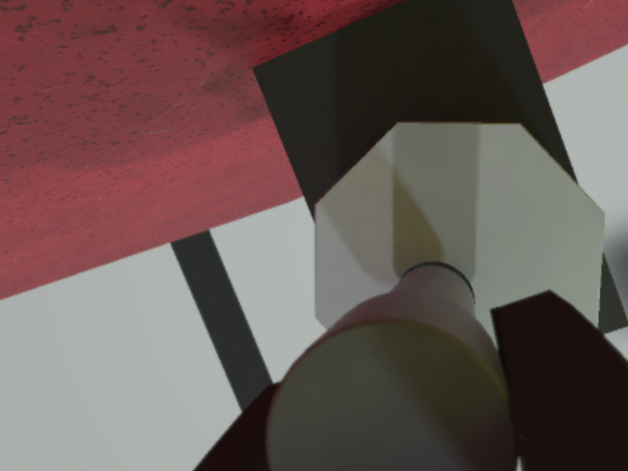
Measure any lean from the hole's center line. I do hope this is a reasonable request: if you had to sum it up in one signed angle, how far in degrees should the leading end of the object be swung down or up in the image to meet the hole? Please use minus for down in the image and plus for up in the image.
+5°
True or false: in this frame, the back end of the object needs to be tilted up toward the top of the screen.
False
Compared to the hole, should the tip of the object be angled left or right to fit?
Right.
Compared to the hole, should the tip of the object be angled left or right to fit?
Right.
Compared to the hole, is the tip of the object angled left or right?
Left.
